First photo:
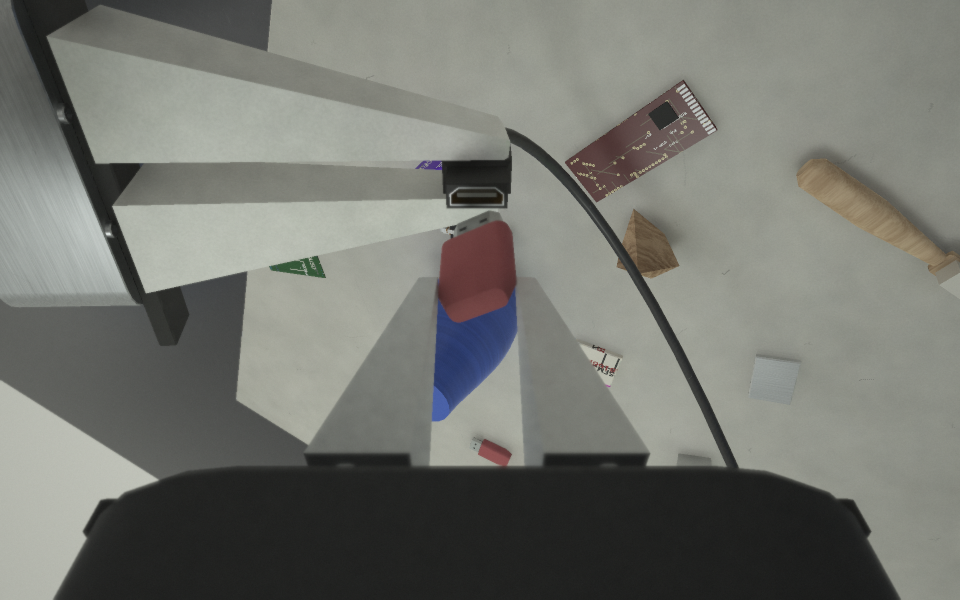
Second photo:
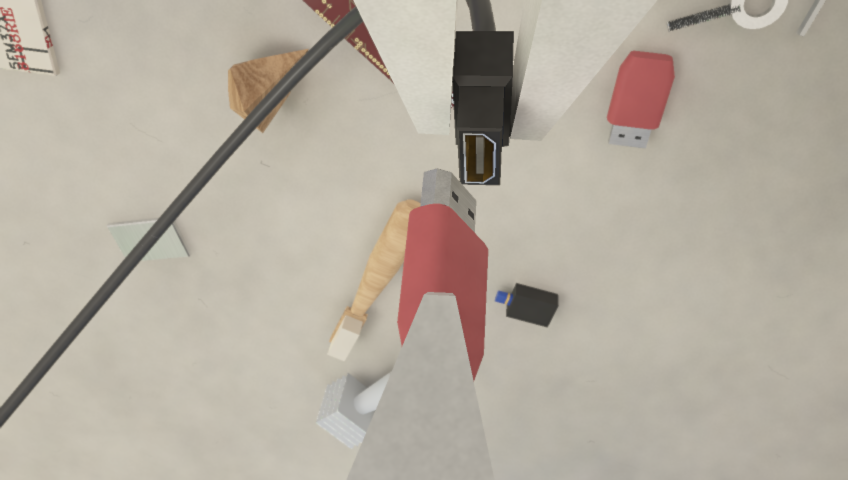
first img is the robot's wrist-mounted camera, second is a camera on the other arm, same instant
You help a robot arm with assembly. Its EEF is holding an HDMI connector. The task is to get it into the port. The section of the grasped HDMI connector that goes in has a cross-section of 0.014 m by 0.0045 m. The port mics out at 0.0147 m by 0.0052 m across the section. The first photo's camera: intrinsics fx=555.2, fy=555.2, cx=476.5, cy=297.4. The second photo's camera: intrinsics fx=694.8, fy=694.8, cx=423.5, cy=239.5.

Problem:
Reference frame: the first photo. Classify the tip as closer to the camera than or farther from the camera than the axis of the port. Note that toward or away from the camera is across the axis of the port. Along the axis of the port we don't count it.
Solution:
farther
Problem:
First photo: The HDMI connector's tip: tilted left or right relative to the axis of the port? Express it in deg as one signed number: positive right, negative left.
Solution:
0
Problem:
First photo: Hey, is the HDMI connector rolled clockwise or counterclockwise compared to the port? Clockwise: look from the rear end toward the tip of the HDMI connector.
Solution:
counterclockwise
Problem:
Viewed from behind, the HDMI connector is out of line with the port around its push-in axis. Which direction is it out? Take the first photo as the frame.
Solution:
Counterclockwise
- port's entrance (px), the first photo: [476, 196]
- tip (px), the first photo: [476, 222]
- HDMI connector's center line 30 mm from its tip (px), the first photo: [476, 290]
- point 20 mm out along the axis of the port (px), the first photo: [476, 235]
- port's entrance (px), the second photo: [479, 159]
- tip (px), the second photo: [453, 188]
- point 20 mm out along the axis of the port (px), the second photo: [474, 252]
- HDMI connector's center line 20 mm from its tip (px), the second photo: [446, 286]
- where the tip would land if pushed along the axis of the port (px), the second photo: [455, 158]
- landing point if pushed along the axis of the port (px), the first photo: [476, 210]
